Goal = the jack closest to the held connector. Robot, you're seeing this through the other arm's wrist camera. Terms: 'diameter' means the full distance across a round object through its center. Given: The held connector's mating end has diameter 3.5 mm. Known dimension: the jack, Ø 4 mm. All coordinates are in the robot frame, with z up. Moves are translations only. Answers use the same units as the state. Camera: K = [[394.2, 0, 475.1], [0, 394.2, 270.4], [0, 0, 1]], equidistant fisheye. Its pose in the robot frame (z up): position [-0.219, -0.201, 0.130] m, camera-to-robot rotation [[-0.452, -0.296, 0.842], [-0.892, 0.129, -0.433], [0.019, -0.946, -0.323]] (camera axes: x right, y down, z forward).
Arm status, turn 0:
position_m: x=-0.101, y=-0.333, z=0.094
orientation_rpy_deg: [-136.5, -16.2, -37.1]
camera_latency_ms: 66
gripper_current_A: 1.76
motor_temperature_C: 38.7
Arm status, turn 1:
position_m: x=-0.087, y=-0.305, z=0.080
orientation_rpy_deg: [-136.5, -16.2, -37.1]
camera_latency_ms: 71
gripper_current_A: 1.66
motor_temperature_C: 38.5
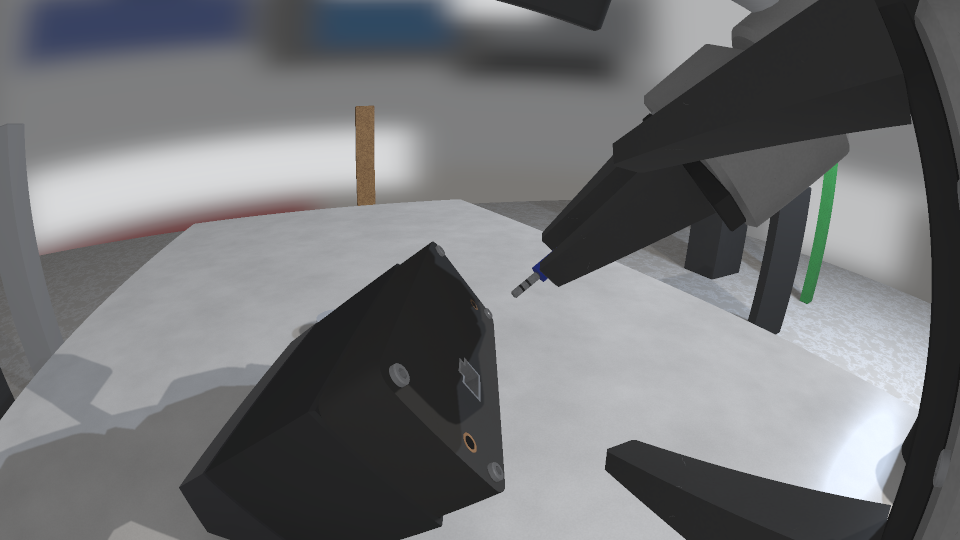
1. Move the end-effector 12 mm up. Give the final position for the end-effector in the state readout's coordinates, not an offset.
x=-0.087, y=-0.305, z=0.092

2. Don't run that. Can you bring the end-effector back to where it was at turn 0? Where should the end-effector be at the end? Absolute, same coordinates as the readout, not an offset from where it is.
x=-0.101, y=-0.333, z=0.094
